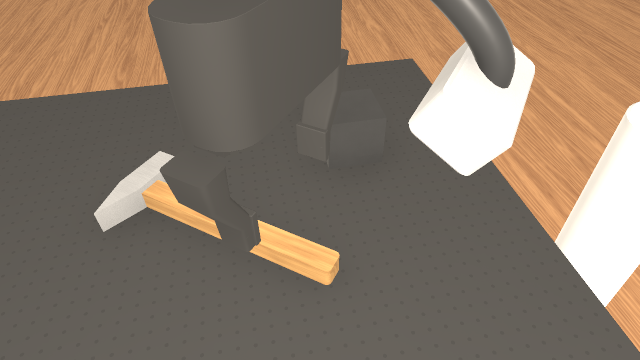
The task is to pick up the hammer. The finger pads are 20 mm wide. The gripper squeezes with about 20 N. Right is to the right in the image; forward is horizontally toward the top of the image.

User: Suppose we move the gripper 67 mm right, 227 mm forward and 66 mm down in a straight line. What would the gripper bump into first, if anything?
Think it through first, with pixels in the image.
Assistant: Path of the gripper's tip: [281, 192] to [357, 97]
Height above the table: 68 mm to 3 mm
After 67 mm, a finger hits the stepped block at [333, 124].
Answer: The stepped block
